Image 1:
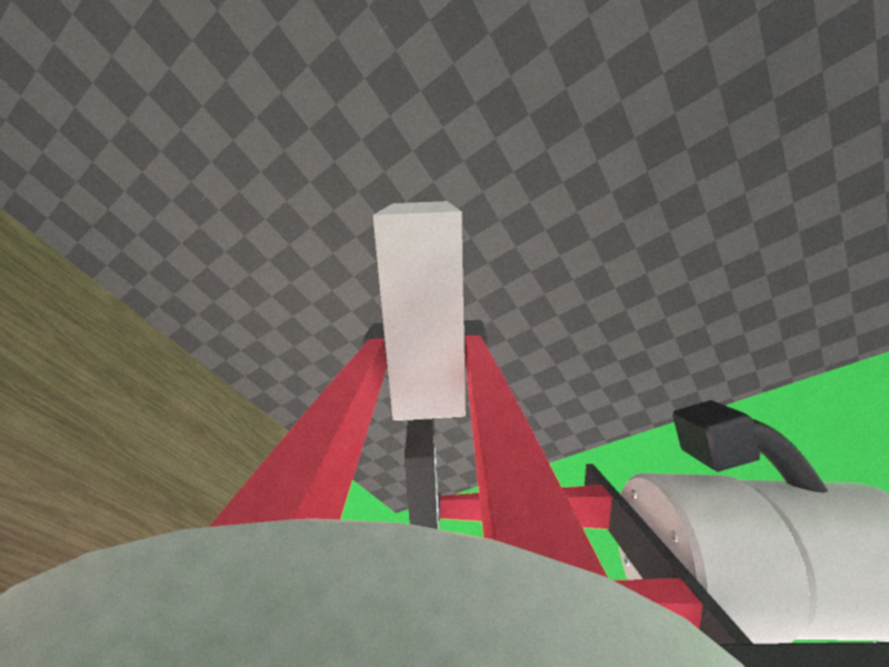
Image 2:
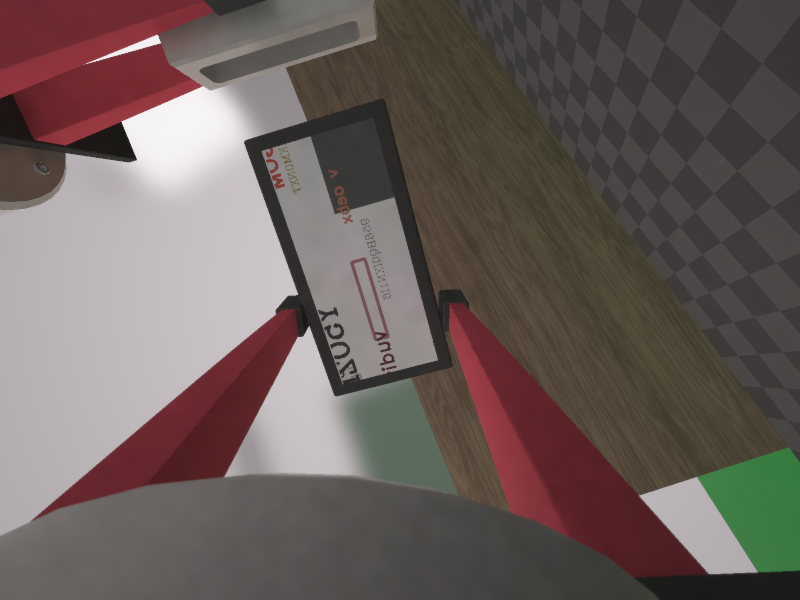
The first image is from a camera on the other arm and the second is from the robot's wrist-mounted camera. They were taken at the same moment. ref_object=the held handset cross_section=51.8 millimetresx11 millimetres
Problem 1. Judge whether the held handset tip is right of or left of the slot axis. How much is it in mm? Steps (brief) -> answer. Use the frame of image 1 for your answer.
Tip at [420, 416], slot at [426, 373]
Gap along the axis ≈ 22.2 mm
Pushed straight in, it lands at [417, 369]
Its miss has a component of 8.7 px left
Scale that way ≈ 2.51 px/mm
Offset = 8.7 / 2.51 = 3.5 mm
Answer: Left, 3.5 mm

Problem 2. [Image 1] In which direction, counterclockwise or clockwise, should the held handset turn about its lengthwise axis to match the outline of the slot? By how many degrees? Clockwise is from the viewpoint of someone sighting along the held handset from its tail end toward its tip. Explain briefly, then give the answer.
Across its tip, its midline runs from [408, 417] to [432, 416]
Matched to the slot, that would run from [408, 417] to [432, 415]
So it's rolled about 1° counterclockwise
Answer: Clockwise, 1 degree

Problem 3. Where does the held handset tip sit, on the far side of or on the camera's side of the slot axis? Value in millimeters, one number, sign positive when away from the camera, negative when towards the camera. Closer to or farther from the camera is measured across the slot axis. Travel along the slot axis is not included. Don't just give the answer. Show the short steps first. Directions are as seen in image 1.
Image 1: tip at [420, 416], slot at [426, 373]
Image 2: tip at [315, 123], slot at [282, 54]
Let g be the gap along the axis, d the offset away from image 1's camera, and s the offset to the right in image 1
s ≈ -3.5 mm
In image 1 it looks 18.0 mm out along the axis: 0.89 g - 0.46 d - 0.01 s = 18.0
In image 2 it looks 4.1 mm across the axis (right is positive): 0.99 d - 0.13 s = 4.1
Solving: g = 22.1 mm, d = 3.7 mm
Answer: 3.7

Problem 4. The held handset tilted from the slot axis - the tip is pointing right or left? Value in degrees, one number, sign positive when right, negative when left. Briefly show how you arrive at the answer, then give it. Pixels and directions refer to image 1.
Tip at [420, 416]
50 mm back along its center line: [425, 507]
If it were straight, that would be at [426, 507]
The difference has a component of 0.8 px left
At about 2.13 px/mm, that's 0.8 / 2.13 = 0.4 mm
Its tail end leans asin(0.4 / 50) = 0° that way
Answer: 0

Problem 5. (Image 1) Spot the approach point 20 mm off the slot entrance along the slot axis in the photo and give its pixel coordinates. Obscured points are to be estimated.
[428, 416]

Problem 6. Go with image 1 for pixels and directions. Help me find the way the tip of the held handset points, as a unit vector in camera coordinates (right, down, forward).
[-0.03, -0.94, -0.35]

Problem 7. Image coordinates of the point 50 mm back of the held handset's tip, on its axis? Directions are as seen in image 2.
[356, 256]

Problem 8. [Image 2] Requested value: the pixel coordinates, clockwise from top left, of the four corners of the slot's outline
[196, 69], [357, 19], [361, 39], [216, 84]

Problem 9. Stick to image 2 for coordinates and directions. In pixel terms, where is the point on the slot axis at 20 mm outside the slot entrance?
[301, 116]

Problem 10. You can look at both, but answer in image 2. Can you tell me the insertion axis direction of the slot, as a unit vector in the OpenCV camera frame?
[-0.27, -0.94, -0.23]

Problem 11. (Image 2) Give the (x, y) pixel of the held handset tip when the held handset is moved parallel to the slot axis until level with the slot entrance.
[295, 55]

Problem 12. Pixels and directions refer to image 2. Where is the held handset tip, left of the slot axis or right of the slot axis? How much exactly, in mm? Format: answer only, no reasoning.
Right, 4.0 mm

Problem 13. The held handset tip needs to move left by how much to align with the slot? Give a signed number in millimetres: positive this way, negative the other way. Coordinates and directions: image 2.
4.0
